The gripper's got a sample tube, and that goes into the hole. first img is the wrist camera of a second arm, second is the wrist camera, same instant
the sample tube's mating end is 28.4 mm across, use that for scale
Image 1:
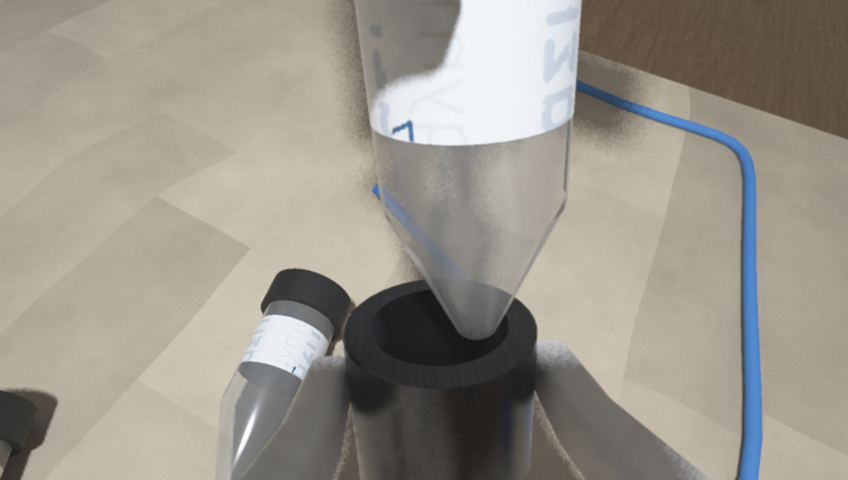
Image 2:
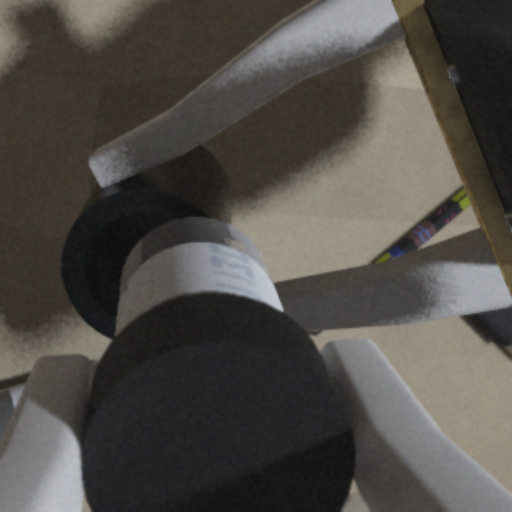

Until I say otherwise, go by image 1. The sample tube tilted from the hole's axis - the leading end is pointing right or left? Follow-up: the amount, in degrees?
right, 2 deg
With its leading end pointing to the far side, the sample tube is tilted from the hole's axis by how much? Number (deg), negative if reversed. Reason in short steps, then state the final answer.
If it were straight, the sample tube would be seen about 57° from end-on
It's seen about 51° from end-on
Its rear end leans 57 - 51 = 6° to the near side, so its leading end points to the far side
Answer: 6
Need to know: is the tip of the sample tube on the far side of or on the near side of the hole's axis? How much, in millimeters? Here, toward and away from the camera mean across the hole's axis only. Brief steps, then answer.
Image 1: leading end at [476, 326], hole at [439, 322]
Image 2: leading end at [188, 239], hole at [145, 271]
Let g be the gap along the axis, d the offset away from image 1's camera, and s the offset to the right in image 1
s ≈ 7.2 mm
In image 1 it looks -0.9 mm out along the axis: 0.84 g + 0.54 d - 0.02 s = -0.9
In image 2 it looks 7.4 mm across the axis (right is positive): -0.83 d - 0.56 s = 7.4
Solving: g = 8.0 mm, d = -13.8 mm
Answer: near side, 13.8 mm
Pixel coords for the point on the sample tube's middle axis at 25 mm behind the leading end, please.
[472, 199]
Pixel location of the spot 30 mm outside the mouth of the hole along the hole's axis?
[434, 187]
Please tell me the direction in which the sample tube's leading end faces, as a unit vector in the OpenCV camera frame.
[0.08, 0.87, 0.49]
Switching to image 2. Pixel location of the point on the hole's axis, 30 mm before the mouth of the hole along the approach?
[129, 331]
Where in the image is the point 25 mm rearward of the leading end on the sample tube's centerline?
[194, 286]
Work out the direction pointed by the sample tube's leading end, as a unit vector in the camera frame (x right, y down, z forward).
[-0.05, -0.24, 0.97]
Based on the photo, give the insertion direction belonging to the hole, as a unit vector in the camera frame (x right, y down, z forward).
[0.06, -0.25, 0.97]
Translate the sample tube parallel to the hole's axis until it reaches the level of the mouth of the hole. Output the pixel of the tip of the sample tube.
[190, 227]
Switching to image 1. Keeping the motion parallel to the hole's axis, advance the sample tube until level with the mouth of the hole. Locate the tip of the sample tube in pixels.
[476, 363]
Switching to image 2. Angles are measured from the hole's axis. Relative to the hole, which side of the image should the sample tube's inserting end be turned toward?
Right
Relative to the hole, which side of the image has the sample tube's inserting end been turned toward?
Left
